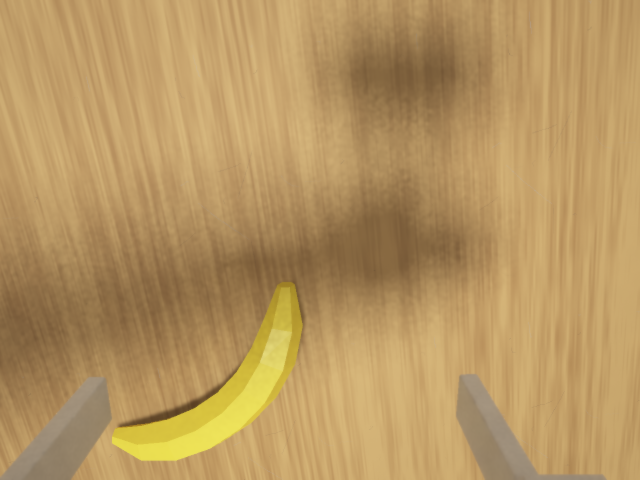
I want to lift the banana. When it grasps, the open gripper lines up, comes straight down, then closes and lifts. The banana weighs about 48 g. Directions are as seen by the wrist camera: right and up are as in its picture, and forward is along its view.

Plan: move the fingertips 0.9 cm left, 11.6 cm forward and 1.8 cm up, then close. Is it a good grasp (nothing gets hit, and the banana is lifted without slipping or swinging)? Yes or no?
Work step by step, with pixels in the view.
Open fingertips: (195, 287) and (372, 285)
Their height above the table: 0.3 cm
Way in: clear.
The fingers overlap it by 1.0 cm from their tips.
Width at the pads: 1.3 cm
Once gripped, the pads press on it about 15° from head-on.
Weight: about 48 g
Center of mass: (225, 398), 6.9 cm horizontally from the middle of where it's gripped
The pads can hold that.
Answer: Yes
